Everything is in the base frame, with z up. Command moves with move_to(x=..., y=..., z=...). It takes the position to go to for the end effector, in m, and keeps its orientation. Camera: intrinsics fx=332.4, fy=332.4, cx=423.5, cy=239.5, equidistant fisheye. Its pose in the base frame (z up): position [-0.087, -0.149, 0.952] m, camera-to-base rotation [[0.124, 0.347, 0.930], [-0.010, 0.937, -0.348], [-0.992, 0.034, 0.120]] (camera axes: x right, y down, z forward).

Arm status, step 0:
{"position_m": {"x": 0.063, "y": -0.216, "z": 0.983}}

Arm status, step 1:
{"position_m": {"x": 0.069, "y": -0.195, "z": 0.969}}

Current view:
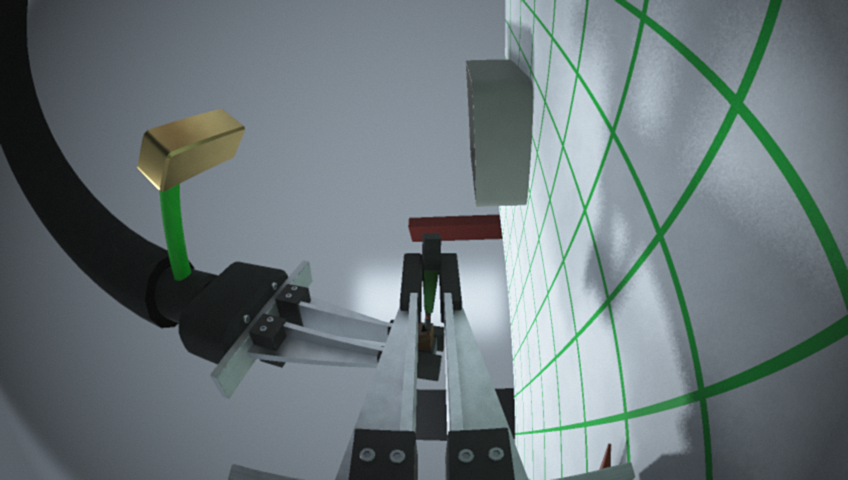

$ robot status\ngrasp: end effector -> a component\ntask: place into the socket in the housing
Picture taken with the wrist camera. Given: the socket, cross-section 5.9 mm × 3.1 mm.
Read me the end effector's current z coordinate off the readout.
0.969 m
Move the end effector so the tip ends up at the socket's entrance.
move_to(x=0.070, y=-0.194, z=0.971)
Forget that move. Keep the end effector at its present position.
move_to(x=0.069, y=-0.195, z=0.969)
